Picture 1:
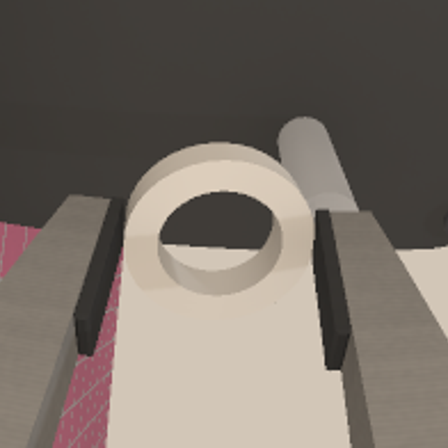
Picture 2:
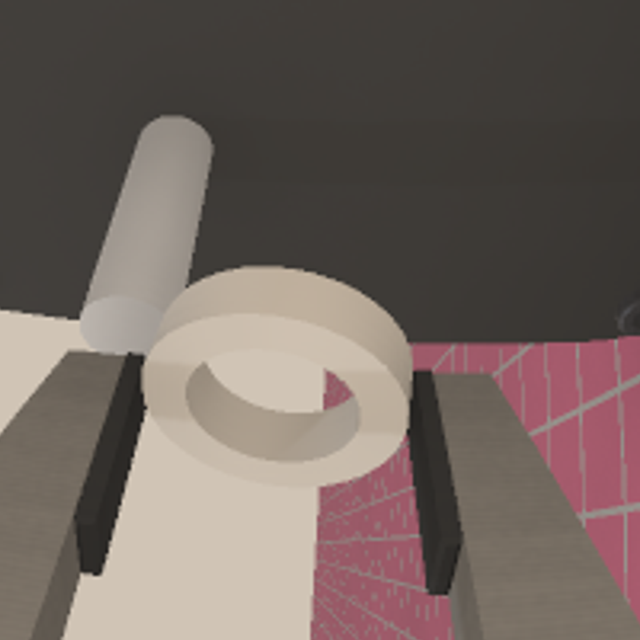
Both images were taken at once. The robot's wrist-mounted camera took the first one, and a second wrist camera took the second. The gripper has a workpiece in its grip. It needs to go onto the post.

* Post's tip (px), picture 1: (326, 222)
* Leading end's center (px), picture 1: (215, 222)
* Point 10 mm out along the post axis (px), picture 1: (339, 268)
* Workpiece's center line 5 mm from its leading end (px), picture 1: (220, 244)
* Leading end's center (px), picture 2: (284, 359)
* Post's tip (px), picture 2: (127, 331)
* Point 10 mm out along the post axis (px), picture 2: (102, 427)
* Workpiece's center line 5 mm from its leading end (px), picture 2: (272, 407)
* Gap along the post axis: 1 mm
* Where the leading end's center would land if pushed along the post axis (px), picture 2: (285, 347)
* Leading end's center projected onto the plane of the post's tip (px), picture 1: (215, 217)

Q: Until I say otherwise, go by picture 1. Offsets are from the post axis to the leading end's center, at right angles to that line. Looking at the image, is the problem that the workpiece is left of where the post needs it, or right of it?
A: It's left of it.

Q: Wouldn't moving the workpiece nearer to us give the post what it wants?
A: No

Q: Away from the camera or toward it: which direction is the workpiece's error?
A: Toward the camera.

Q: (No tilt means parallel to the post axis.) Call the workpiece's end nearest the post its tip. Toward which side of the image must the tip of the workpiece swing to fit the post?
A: Right
